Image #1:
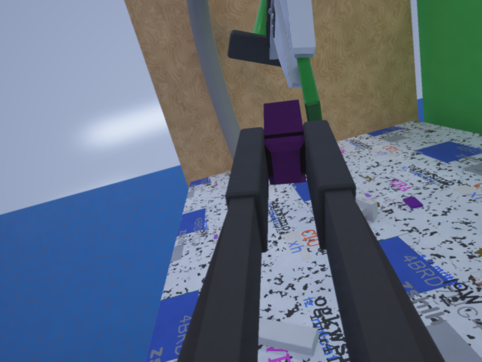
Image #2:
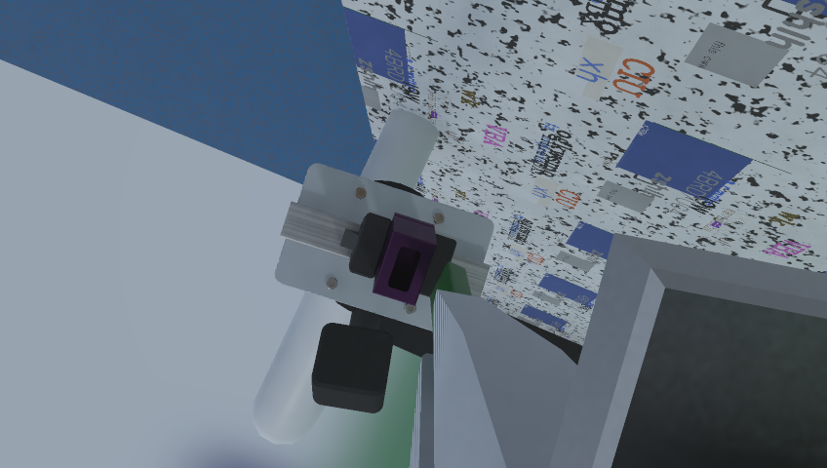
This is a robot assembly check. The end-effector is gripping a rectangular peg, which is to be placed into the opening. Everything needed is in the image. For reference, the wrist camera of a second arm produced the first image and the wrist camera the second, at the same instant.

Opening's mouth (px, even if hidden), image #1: (282, 122)
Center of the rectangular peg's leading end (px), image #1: (314, 115)
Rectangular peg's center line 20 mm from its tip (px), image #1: (308, 87)
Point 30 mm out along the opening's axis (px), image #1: (279, 80)
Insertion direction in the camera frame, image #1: [-0.04, 0.73, -0.68]
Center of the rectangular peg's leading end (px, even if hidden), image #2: (447, 283)
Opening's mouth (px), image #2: (404, 269)
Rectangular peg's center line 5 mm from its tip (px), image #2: (448, 289)
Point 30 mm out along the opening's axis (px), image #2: (403, 308)
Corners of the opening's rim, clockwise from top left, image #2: (400, 245), (422, 252), (407, 292), (386, 286)
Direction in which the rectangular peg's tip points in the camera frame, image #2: [0.01, -0.26, 0.97]
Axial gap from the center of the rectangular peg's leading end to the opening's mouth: 3.1 mm
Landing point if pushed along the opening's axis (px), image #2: (447, 279)
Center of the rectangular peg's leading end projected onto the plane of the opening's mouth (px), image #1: (315, 120)
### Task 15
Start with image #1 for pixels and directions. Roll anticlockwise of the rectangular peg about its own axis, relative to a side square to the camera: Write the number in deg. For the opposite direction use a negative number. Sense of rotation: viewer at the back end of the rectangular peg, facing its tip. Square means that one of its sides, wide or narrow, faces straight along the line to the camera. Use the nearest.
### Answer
2
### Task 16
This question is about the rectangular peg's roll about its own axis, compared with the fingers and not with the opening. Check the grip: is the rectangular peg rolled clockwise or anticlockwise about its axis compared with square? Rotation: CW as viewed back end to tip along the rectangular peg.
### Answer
Clockwise
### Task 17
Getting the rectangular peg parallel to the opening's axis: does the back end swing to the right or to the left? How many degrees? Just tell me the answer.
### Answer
0°
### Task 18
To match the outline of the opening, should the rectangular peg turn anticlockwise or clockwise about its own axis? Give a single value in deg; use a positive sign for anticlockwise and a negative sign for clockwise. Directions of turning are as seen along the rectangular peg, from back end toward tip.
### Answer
7
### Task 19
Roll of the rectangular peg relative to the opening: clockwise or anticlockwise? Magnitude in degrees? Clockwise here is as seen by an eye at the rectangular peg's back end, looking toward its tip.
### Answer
7° clockwise
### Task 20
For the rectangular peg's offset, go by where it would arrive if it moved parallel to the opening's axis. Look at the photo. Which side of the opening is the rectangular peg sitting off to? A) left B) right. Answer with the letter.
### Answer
B
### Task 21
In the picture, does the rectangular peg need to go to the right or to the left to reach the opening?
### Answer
It needs to go to the left.
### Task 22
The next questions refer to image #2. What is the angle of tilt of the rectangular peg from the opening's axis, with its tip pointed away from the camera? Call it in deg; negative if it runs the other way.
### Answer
0
